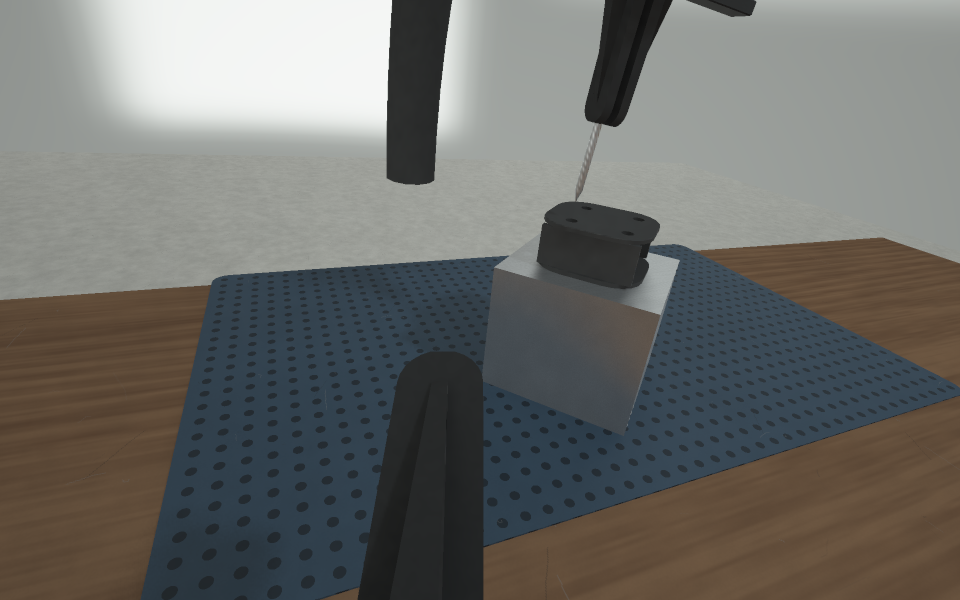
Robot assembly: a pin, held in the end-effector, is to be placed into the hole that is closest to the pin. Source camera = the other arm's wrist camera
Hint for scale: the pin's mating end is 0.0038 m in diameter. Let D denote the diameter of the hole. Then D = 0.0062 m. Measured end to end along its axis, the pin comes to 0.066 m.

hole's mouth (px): [571, 220]
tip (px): [575, 201]
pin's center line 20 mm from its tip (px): [587, 160]
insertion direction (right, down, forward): [-0.09, 0.89, 0.45]
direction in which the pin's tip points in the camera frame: [-0.20, 0.89, 0.41]
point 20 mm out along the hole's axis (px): [579, 180]
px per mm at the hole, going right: 2.0
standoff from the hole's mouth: 9 mm
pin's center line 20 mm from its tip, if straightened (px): [583, 160]
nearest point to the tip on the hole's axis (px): [575, 202]
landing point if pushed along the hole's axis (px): [572, 219]

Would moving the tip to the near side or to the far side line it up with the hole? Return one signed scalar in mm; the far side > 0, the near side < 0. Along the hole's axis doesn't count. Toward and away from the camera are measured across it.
-2

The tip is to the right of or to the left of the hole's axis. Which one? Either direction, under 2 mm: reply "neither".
neither

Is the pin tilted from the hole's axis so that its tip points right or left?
left
